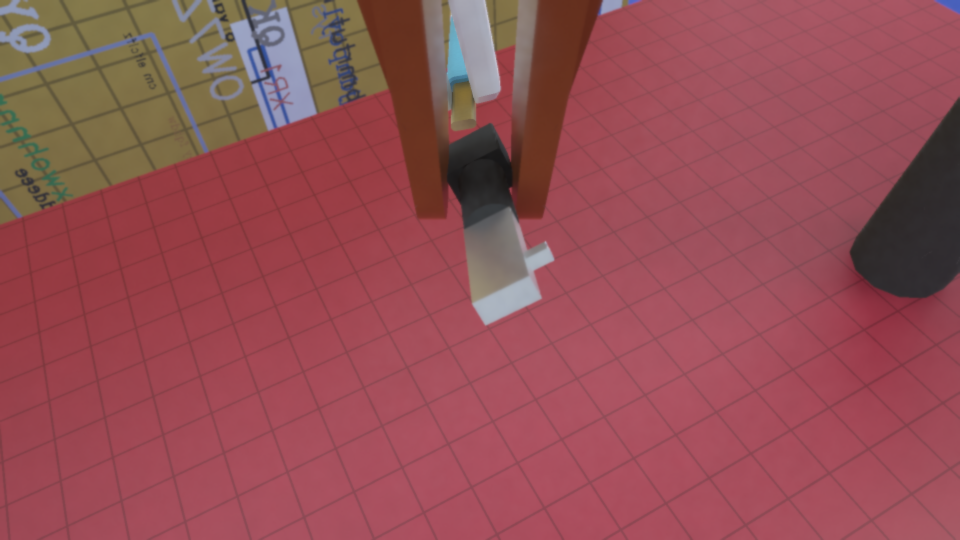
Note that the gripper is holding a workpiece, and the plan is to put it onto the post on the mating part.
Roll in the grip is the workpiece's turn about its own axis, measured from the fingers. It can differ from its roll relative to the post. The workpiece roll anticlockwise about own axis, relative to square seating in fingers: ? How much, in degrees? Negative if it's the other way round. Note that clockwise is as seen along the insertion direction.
27
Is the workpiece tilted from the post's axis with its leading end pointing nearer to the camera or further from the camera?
Further
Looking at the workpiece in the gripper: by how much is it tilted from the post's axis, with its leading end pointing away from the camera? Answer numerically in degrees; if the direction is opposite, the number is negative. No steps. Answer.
8
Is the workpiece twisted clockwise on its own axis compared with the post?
No
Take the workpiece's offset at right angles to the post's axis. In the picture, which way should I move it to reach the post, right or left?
left
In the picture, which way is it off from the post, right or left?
right
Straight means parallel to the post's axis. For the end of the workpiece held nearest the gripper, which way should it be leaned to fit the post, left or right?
left
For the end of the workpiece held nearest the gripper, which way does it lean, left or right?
right
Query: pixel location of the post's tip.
[463, 124]
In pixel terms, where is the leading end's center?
[475, 151]
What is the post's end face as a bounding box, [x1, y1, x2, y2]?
[450, 118, 476, 130]
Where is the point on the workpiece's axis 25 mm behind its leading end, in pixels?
[485, 198]
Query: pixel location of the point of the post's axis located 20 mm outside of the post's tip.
[463, 168]
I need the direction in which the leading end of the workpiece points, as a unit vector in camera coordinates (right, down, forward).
[-0.07, -0.46, 0.89]
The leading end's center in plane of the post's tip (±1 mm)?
No
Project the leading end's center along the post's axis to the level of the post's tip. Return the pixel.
[474, 125]
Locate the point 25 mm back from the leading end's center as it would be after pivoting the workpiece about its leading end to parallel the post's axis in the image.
[477, 216]
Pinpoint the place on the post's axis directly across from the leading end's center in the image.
[463, 150]
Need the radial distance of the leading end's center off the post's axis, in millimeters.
2.4
